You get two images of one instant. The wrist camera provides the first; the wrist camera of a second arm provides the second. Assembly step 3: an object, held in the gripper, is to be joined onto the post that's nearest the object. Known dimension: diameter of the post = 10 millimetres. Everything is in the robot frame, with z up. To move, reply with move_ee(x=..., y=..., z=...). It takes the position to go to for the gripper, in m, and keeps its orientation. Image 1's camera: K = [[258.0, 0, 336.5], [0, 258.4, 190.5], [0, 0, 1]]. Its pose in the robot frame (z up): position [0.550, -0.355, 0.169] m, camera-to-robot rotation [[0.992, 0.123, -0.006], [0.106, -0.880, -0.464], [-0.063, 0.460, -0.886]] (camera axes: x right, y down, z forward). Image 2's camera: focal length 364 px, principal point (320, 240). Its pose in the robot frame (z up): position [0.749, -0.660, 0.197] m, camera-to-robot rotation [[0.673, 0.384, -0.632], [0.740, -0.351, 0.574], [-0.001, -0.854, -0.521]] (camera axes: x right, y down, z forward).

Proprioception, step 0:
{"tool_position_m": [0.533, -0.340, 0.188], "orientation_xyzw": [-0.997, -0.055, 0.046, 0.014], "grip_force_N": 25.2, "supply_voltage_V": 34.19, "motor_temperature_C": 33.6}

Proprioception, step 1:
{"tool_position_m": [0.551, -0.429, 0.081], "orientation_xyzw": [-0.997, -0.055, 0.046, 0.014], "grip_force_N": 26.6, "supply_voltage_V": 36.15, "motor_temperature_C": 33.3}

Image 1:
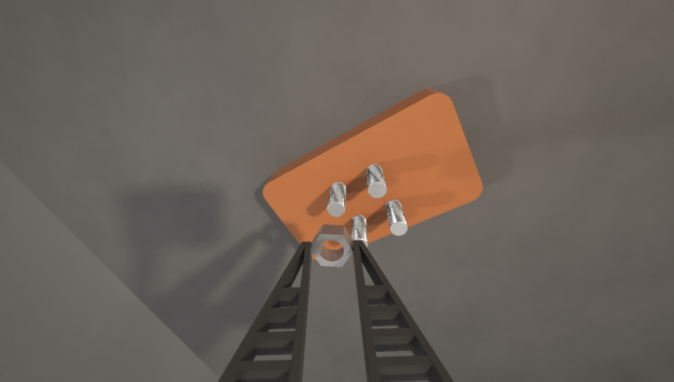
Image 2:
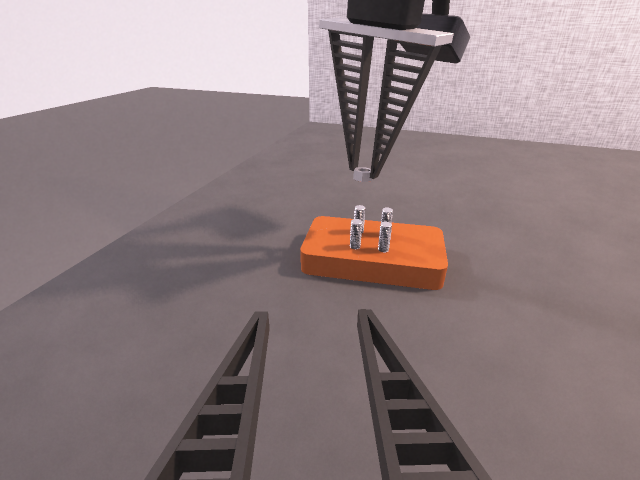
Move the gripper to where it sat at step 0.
move_ee(x=0.533, y=-0.340, z=0.188)
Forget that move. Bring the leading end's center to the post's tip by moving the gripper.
move_ee(x=0.551, y=-0.430, z=0.054)
